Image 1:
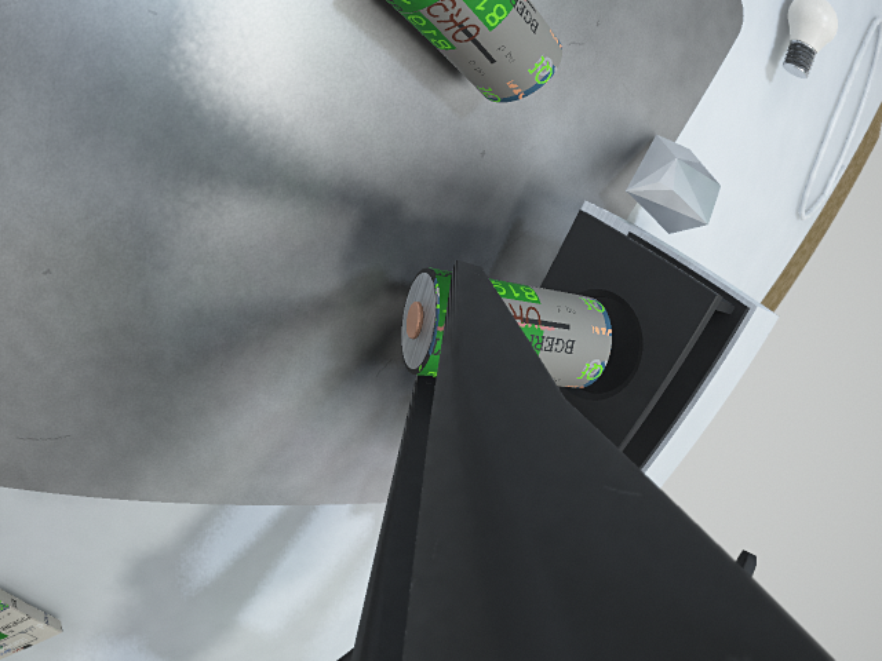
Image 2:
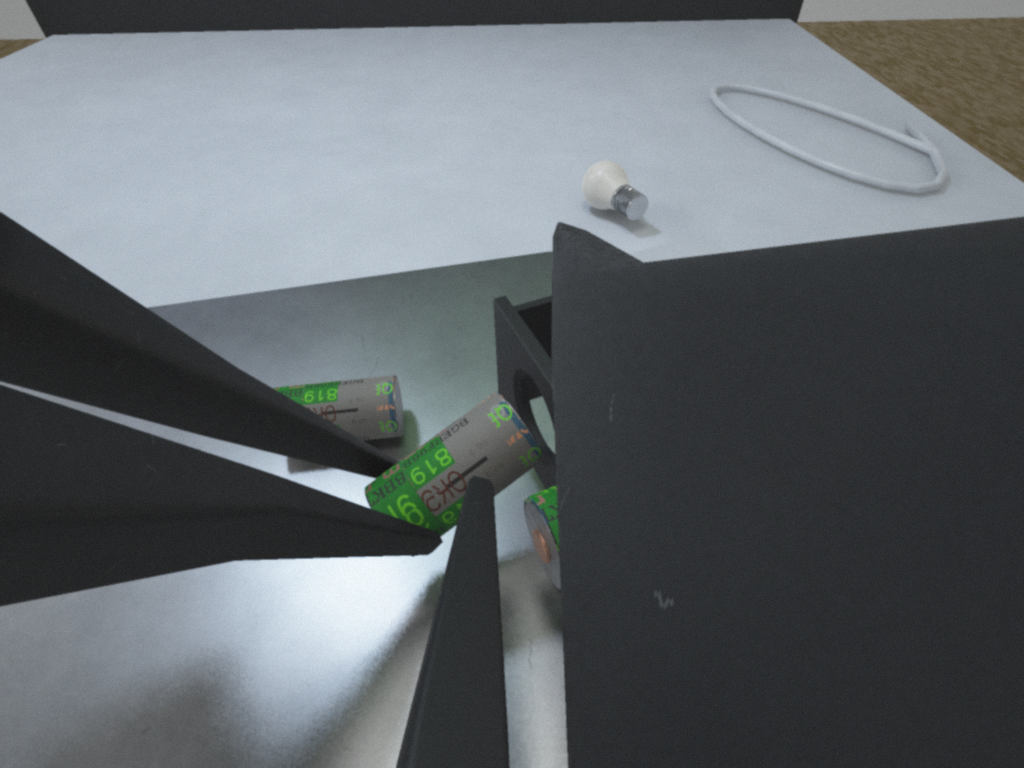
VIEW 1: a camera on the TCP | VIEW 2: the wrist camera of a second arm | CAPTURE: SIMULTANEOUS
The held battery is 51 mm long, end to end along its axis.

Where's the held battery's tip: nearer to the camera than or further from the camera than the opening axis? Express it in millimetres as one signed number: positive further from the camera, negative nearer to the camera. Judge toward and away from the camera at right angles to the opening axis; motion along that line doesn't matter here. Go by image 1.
1
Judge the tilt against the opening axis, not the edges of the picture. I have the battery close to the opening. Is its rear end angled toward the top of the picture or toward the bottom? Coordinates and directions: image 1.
Top
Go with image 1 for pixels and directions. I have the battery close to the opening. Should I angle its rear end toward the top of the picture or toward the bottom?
Bottom
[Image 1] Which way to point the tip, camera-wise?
Away from the camera.
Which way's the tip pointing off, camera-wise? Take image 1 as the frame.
Toward the camera.
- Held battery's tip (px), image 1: [582, 342]
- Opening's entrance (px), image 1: [592, 344]
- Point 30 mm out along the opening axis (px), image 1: [530, 341]
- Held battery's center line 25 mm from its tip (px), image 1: [507, 332]
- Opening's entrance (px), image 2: [533, 417]
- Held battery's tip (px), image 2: [521, 424]
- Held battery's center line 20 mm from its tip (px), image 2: [469, 462]
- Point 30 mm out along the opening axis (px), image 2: [443, 449]
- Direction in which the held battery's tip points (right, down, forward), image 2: [0.80, -0.59, 0.10]
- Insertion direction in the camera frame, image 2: [0.92, -0.30, 0.26]
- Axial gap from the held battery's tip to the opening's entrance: 4 mm
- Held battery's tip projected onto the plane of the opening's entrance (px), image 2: [533, 419]
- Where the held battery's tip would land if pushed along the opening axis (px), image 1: [590, 342]
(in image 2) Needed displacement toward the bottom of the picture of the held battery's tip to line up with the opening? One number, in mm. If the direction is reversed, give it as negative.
-1
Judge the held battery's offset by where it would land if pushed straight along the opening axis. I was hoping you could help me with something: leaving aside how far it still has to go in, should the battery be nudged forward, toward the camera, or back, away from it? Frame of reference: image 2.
forward
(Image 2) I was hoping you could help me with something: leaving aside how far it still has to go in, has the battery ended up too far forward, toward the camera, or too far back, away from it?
back
